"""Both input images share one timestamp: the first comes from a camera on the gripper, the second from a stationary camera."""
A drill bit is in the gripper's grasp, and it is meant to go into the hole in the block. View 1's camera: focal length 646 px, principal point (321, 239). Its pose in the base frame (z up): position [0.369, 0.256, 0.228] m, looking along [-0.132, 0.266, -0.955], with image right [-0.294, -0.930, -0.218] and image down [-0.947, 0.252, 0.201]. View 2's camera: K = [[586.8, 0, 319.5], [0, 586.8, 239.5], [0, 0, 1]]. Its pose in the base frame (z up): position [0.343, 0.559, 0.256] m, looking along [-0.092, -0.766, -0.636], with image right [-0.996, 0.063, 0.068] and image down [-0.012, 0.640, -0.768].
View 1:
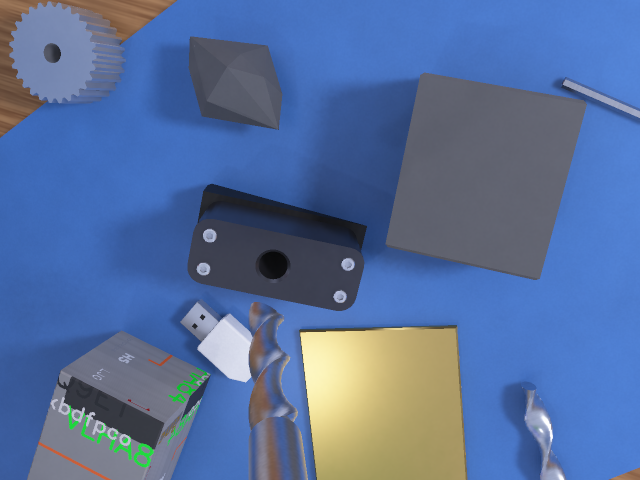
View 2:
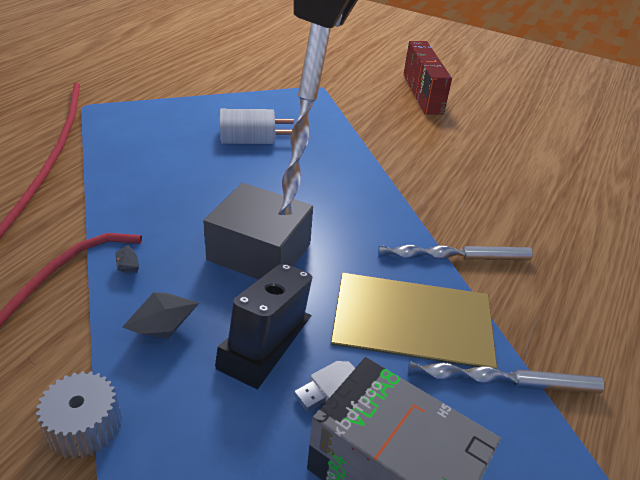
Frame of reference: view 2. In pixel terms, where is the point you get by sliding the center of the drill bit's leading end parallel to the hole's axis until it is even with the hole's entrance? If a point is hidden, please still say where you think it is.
(272, 288)
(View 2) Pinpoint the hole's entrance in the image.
(274, 288)
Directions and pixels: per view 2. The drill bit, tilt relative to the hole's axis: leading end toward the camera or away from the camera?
toward
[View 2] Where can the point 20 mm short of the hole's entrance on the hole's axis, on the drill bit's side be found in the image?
(280, 257)
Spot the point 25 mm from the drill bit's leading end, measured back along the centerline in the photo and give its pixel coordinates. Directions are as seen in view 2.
(294, 166)
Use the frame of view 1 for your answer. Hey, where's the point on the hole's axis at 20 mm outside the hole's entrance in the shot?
(270, 286)
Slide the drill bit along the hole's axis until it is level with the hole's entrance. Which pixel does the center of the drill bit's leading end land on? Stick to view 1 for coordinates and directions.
(272, 261)
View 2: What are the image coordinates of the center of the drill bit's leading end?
(285, 213)
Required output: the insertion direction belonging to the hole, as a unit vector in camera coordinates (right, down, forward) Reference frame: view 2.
[-0.18, 0.88, 0.43]
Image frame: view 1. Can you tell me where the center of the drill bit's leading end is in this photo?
(266, 312)
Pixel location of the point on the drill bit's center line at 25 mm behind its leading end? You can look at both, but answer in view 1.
(269, 354)
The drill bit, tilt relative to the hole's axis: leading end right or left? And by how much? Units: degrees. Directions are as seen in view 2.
left, 0.9°
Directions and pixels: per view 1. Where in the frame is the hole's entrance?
(272, 266)
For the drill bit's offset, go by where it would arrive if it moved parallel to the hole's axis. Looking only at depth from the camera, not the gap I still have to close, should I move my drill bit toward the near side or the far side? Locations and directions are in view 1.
Toward the far side.
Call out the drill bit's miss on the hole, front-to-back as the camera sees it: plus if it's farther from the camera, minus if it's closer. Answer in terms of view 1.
-1.6 mm
